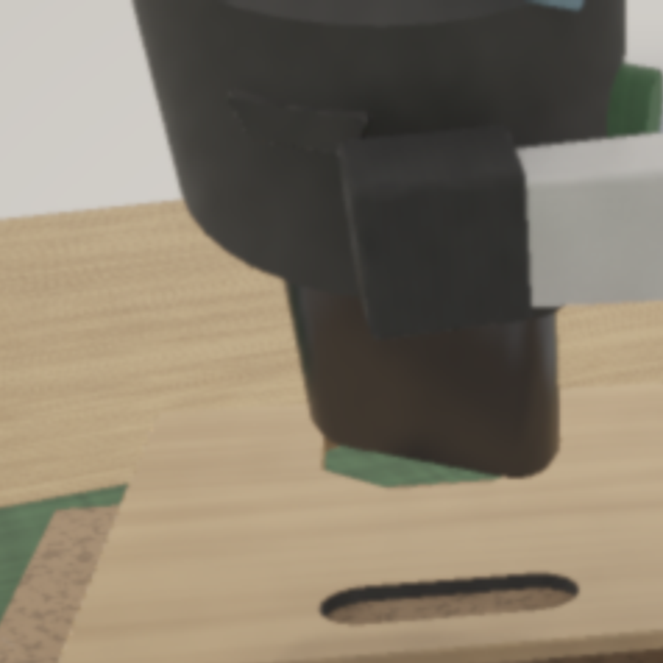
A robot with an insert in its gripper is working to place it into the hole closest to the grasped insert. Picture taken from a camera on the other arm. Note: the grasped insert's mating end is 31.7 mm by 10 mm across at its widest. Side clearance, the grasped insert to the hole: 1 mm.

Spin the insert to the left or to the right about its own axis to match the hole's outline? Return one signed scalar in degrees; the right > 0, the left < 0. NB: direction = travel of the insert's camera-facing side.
21
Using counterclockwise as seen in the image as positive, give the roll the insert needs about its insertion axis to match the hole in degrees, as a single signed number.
21
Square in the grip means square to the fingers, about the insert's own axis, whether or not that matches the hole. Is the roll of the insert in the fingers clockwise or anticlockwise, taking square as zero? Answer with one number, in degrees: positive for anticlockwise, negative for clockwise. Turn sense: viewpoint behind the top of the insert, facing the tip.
-28
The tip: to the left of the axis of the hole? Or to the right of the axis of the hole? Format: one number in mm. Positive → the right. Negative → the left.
0.5
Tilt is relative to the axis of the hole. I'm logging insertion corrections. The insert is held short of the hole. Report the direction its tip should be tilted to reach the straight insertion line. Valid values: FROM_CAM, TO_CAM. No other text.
TO_CAM
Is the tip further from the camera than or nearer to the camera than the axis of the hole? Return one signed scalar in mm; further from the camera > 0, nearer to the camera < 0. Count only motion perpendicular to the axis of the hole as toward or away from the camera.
3.6
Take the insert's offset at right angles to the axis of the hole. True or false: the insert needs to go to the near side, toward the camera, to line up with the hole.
True
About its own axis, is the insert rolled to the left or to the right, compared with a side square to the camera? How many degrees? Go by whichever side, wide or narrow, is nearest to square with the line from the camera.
22 deg left
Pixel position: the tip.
(436, 437)
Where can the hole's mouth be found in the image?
(450, 597)
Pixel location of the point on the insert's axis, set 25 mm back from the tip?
(415, 258)
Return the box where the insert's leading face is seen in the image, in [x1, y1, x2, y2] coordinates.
[317, 398, 554, 478]
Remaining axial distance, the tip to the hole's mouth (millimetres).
20.0 mm
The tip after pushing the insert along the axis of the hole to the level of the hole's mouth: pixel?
(453, 586)
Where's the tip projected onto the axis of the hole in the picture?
(433, 447)
